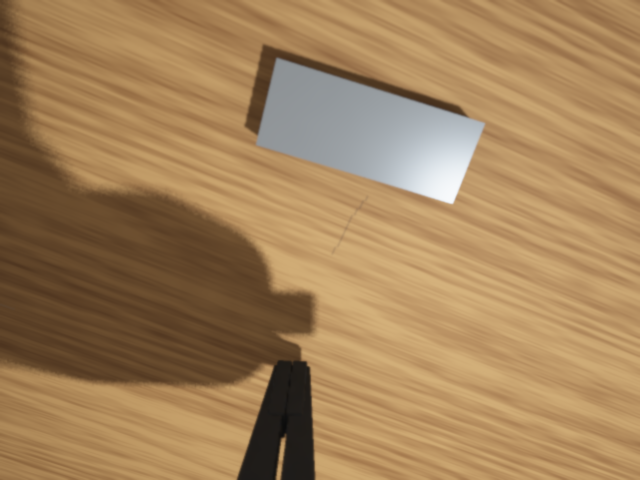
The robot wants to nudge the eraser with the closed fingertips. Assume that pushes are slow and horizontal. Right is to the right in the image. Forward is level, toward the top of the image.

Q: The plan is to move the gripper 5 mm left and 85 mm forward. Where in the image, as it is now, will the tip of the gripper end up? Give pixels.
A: [268, 109]

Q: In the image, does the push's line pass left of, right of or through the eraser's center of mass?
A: Left of it

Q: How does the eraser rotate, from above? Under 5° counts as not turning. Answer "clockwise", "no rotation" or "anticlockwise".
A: clockwise
